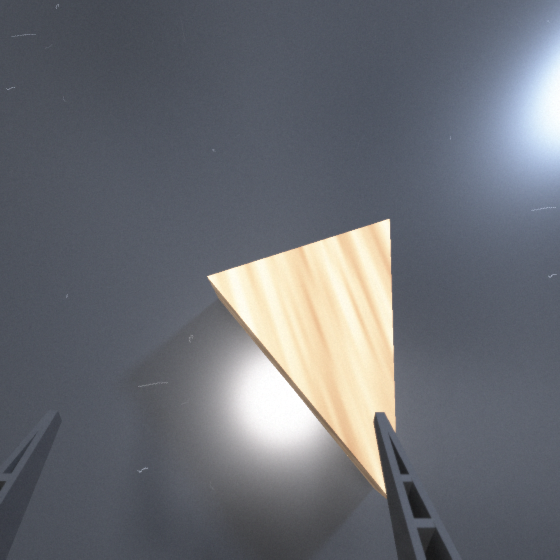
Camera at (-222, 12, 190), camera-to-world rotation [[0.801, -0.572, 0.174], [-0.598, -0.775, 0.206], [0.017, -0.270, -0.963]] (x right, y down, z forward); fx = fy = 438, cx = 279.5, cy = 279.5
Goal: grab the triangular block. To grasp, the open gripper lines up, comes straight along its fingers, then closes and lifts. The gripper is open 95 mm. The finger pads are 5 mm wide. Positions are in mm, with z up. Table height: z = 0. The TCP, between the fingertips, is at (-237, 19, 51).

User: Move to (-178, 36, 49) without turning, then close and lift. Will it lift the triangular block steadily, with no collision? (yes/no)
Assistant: no

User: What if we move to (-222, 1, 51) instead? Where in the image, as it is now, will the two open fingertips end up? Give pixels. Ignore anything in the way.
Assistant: (136, 432) and (451, 433)

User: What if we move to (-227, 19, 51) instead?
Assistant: (91, 393) and (400, 395)

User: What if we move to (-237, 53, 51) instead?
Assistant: (7, 327) and (306, 329)
